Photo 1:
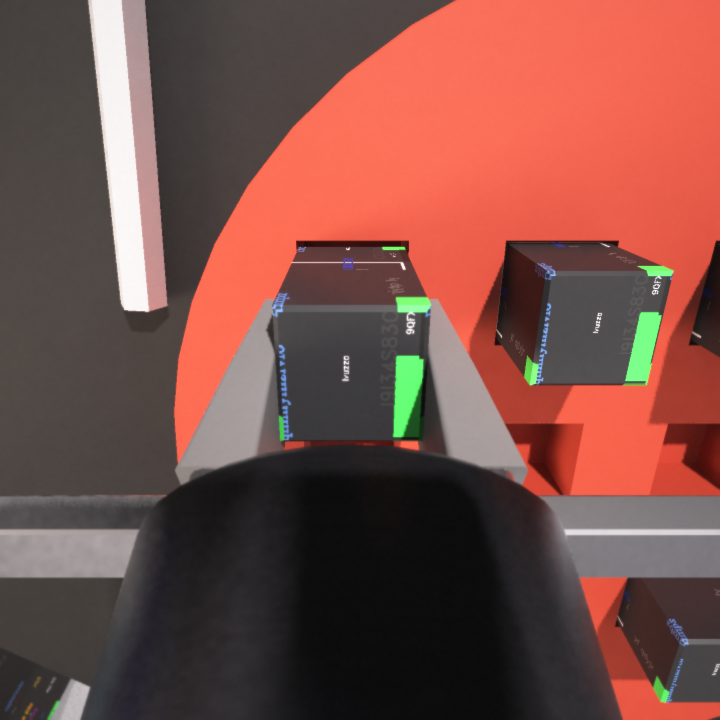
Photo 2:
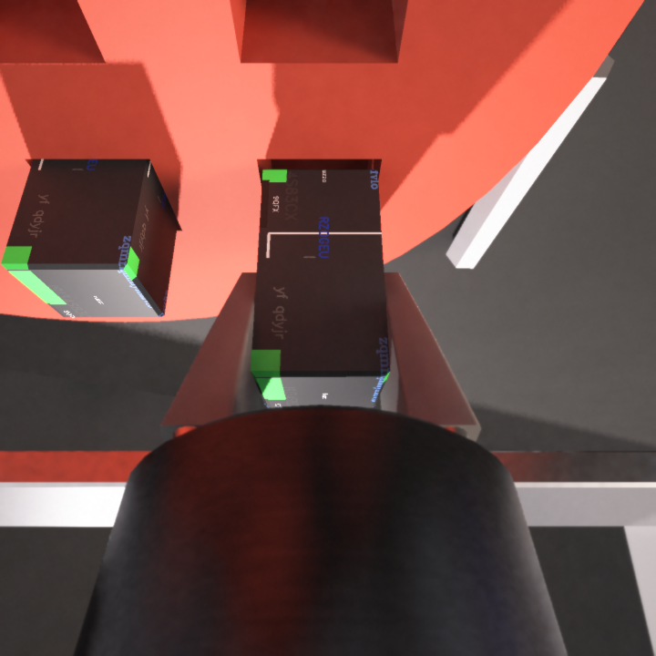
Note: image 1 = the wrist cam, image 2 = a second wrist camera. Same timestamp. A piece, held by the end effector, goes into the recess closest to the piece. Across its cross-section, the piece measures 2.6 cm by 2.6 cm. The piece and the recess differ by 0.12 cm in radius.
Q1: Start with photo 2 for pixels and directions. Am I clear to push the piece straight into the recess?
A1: Yes. It's lined up and straight, so slide it straight in.
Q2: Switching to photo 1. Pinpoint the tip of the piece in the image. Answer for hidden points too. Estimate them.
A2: [351, 296]
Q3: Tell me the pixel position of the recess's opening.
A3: [352, 295]
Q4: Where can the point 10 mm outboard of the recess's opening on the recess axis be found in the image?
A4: [352, 306]
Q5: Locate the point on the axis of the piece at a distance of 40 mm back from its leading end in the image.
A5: [351, 357]
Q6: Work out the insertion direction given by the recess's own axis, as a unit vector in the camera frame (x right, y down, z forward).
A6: [0.00, -0.38, 0.92]
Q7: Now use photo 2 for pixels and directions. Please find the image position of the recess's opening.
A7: [319, 198]
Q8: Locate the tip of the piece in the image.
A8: [320, 202]
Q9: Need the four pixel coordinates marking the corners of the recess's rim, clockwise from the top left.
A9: [256, 158], [382, 158], [370, 230], [268, 230]
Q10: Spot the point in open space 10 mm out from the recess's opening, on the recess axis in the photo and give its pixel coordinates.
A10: [319, 231]
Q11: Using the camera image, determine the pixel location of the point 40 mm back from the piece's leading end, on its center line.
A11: [320, 352]
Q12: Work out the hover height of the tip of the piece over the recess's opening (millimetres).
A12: 1.3 mm
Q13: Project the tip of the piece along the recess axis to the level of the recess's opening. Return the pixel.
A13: [320, 198]
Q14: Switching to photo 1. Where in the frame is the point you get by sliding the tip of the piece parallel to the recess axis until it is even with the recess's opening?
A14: [351, 295]
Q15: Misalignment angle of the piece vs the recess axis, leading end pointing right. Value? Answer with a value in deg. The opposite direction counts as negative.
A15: 0
